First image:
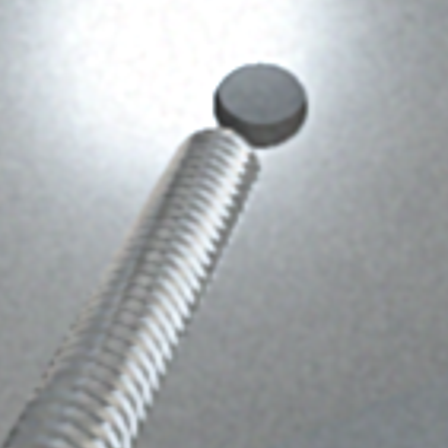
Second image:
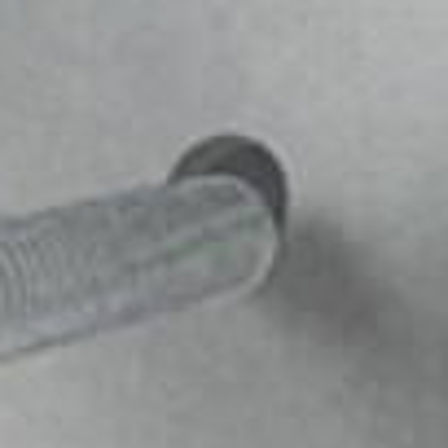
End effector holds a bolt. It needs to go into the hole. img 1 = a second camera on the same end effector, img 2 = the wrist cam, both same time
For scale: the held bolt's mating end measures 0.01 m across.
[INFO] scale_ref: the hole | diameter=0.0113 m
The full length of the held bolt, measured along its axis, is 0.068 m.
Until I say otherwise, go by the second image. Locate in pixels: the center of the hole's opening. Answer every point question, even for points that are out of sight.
(224, 202)

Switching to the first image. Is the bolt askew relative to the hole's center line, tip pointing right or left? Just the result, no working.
right

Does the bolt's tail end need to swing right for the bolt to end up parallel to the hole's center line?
yes

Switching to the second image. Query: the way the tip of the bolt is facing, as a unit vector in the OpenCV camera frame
[0.53, -0.22, 0.82]

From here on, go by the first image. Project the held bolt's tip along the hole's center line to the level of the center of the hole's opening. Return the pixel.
(224, 127)

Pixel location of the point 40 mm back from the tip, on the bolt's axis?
(97, 392)

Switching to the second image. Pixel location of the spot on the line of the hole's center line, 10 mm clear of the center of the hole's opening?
(175, 187)

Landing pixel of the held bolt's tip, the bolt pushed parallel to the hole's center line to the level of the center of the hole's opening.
(258, 248)

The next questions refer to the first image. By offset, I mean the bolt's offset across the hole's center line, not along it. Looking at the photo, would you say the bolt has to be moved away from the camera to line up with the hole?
No

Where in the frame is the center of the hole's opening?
(259, 105)

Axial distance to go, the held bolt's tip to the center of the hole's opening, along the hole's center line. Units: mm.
8 mm

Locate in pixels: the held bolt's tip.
(218, 164)

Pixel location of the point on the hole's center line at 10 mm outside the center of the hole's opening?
(254, 149)

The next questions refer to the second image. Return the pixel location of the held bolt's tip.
(218, 237)

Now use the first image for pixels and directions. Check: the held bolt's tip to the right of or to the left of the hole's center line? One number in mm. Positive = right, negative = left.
-4

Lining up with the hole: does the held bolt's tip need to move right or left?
right

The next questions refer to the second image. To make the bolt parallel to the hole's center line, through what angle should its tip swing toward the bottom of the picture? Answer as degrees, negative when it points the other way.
10.2

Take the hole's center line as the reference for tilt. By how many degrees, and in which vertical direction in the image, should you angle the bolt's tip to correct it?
10.2° down
